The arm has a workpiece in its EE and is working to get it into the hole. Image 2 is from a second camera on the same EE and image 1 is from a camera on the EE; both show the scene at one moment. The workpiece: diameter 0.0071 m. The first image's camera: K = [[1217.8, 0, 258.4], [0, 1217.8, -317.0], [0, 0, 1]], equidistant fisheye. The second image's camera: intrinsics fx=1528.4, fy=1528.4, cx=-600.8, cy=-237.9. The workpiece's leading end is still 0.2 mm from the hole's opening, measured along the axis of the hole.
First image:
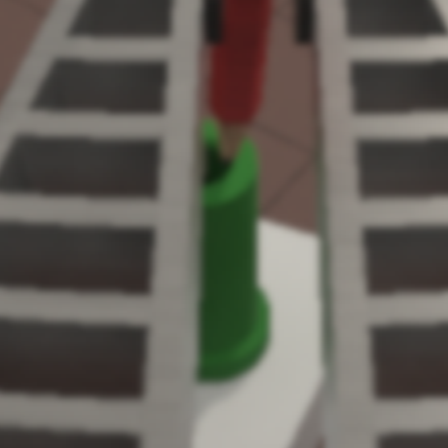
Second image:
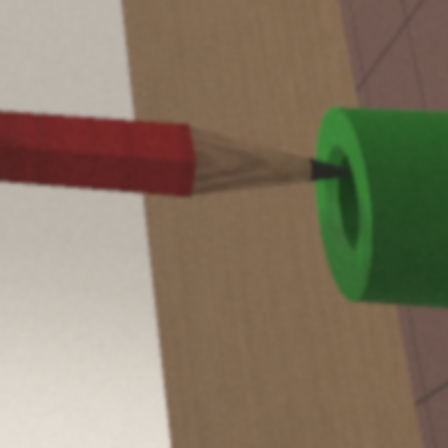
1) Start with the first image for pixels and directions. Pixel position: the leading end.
(228, 167)
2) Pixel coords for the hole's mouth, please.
(198, 161)
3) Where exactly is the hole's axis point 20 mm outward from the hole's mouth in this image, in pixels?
(193, 57)
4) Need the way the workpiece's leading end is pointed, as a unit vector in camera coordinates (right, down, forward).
[-0.07, 0.87, 0.48]
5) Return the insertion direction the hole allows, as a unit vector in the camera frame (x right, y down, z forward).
[0.00, 0.90, 0.43]
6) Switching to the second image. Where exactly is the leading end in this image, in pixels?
(348, 172)
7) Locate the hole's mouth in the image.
(341, 202)
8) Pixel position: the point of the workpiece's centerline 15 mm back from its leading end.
(158, 158)
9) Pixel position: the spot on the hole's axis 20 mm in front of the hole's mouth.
(91, 188)
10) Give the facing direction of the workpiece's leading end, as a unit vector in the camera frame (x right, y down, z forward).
[0.98, 0.03, -0.21]
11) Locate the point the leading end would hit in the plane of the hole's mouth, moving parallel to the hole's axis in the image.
(350, 172)
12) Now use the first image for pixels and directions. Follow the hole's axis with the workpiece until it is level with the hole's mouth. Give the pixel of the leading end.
(228, 168)
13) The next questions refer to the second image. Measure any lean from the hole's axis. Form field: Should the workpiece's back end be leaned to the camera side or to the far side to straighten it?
The back end should be leaned 5° to the far side.
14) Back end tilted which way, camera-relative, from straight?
Toward the camera.
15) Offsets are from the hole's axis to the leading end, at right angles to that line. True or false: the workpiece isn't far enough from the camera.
True
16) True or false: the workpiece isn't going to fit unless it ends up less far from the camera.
False
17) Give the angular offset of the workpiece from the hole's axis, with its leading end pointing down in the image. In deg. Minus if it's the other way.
1
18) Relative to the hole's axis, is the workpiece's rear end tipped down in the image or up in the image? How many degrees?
1 degree up
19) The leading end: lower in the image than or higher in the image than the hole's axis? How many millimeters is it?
3 mm higher
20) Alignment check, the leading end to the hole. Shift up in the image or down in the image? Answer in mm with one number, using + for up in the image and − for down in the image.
-3
